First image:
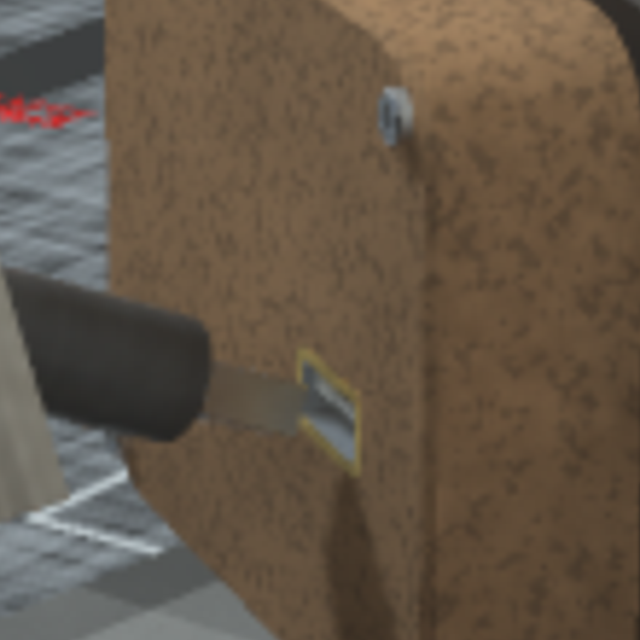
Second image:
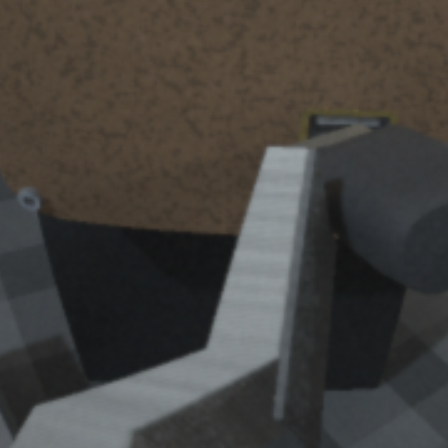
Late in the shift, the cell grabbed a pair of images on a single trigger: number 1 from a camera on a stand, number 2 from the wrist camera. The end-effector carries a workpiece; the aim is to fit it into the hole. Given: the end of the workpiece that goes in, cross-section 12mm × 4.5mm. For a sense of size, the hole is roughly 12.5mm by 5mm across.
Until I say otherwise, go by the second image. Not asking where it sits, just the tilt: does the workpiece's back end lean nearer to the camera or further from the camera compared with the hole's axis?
nearer
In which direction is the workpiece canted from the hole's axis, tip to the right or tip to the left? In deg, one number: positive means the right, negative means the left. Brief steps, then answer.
Tip at [325, 148]
30 mm back along its center line: [438, 217]
If it were straight, that would be at [354, 315]
The difference has a component of 100.8 px to the right
At about 9.34 px/mm, that's 100.8 / 9.34 = 10.8 mm
Its back end leans asin(10.8 / 30) = 21° that way, so its tip points to the left
Answer: -21
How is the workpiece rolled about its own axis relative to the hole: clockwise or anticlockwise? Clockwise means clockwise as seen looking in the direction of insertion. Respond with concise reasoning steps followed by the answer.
Across its tip, its midline runs from [287, 160] to [362, 136]
Matched to the hole, that would run from [286, 152] to [362, 144]
So it's rolled about 12° anticlockwise
Answer: anticlockwise
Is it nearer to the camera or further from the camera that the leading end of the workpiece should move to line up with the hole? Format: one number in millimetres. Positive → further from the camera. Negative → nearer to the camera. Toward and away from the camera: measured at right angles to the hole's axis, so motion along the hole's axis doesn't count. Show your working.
The second image: tip at [325, 148], hole at [348, 129]
The first image: tip at [256, 403], hole at [328, 410]
Let g be the gap along the axis, d the offset away from the second image's camera, and s the offset to the right in the second image
s ≈ -3.9 mm
In the second image it looks 2.2 mm out along the axis: 0.62 g + 0.78 d + 0.02 s = 2.2
In the first image it looks 5.7 mm out along the axis: 0.94 g + 0.04 d - 0.32 s = 5.7
Solving: g = 4.8 mm, d = -0.9 mm
Answer: +0.9
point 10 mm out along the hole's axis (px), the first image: [211, 425]
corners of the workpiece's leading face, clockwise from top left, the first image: [215, 366], [310, 385], [297, 440], [202, 420]
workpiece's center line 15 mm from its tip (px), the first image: [116, 366]
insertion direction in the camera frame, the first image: [0.95, -0.11, 0.30]
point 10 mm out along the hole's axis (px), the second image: [357, 172]
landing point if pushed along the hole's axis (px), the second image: [322, 128]
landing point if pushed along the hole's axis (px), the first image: [311, 396]
